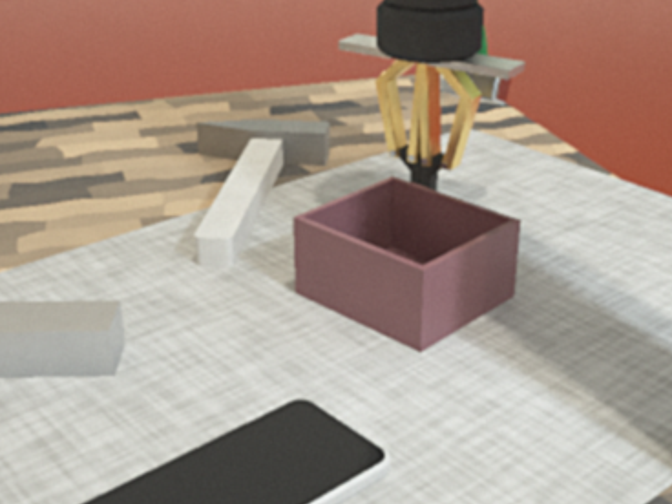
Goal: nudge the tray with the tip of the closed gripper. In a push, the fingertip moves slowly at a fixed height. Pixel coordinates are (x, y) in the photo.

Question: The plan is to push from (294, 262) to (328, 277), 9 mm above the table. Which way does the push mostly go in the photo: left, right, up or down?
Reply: right

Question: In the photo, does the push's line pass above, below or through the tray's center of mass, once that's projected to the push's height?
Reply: Below it

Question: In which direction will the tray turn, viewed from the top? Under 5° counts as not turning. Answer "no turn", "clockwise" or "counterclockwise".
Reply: counterclockwise
